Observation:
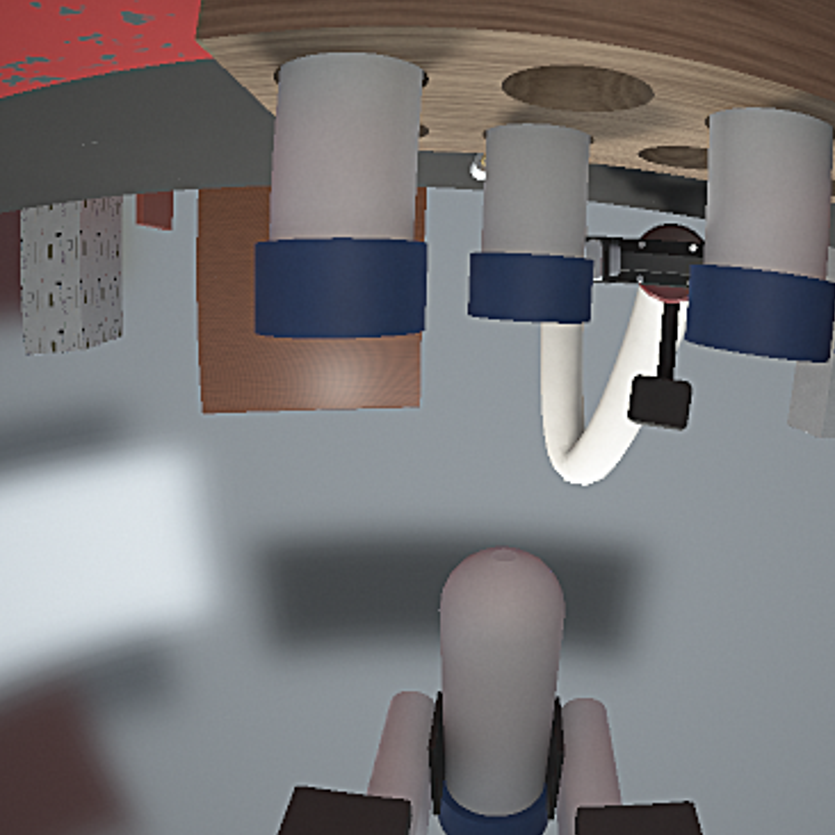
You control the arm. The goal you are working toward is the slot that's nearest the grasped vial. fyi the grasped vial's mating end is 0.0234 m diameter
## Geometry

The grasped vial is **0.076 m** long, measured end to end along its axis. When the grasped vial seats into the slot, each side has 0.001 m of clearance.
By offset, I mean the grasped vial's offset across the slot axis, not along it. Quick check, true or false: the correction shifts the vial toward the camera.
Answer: False
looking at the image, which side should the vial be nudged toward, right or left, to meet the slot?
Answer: right
